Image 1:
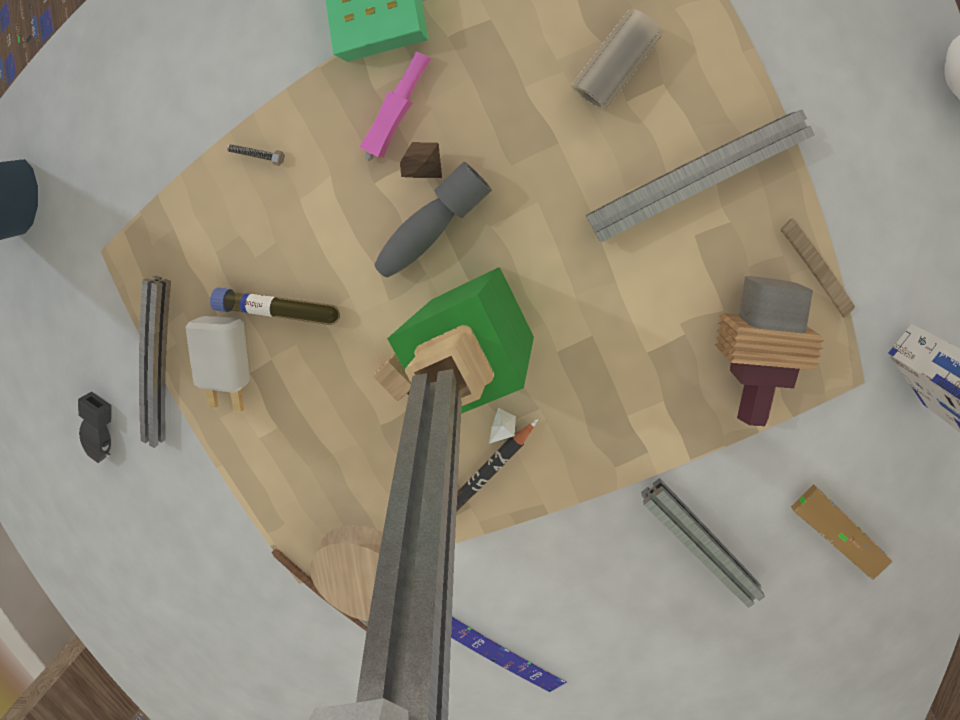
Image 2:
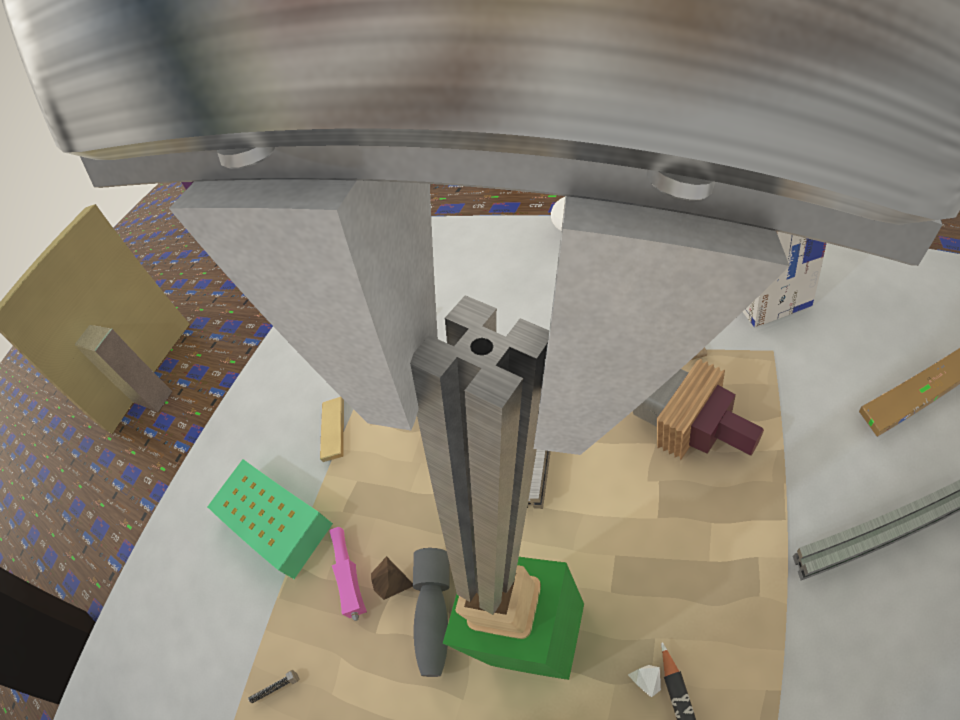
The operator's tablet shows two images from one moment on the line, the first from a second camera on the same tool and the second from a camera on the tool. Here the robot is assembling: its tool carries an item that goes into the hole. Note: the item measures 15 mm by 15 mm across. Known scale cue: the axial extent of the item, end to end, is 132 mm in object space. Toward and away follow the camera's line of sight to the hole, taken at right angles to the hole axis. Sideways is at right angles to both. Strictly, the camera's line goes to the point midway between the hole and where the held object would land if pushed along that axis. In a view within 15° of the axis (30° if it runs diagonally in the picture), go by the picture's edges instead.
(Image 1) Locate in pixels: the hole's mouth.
[442, 383]

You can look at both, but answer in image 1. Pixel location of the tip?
[437, 389]

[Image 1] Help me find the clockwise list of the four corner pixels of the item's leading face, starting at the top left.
[412, 375], [453, 369], [461, 402], [422, 408]

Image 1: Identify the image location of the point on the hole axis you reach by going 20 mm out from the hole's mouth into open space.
[429, 404]

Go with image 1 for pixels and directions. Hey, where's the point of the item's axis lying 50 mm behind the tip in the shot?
[426, 486]

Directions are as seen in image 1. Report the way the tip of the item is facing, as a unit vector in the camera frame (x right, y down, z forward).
[-0.01, -0.53, 0.85]

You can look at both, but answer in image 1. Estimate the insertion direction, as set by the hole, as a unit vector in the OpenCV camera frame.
[0.14, -0.33, 0.93]

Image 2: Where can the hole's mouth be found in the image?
[490, 590]

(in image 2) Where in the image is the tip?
[485, 588]

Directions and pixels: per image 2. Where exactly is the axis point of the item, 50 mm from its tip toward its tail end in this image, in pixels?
[485, 544]

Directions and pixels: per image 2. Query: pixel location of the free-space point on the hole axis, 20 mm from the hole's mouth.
[475, 575]

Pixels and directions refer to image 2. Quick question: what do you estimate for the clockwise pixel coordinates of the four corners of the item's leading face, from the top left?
[478, 561], [514, 581], [493, 615], [457, 594]

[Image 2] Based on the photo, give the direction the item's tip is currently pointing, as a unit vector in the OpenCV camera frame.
[0.00, 0.63, 0.78]

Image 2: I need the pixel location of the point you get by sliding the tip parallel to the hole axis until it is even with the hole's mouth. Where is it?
[489, 591]

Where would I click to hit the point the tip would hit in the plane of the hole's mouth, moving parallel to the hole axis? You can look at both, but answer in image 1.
[440, 383]

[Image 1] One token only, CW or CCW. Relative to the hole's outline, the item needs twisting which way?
CCW

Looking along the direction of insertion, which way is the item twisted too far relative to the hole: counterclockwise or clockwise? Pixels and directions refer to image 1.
clockwise

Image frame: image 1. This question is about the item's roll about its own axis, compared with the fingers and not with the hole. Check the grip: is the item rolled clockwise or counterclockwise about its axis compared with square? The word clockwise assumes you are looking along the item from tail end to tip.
clockwise

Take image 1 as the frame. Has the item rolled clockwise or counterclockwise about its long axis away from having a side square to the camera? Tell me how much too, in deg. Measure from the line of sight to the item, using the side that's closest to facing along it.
counterclockwise, 19°

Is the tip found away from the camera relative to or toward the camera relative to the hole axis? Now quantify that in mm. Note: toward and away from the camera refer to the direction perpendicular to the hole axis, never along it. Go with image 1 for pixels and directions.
away, 0.6 mm

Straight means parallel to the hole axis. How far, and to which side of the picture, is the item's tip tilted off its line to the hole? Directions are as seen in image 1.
14° to the left

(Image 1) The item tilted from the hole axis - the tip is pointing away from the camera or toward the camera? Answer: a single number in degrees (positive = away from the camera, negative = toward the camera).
-7

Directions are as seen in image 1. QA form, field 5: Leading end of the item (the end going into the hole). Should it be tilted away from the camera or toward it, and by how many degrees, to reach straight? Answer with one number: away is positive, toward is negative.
7°

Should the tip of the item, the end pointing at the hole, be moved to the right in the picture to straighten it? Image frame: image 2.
Yes

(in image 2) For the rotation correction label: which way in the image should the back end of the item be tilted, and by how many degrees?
Left, 15°
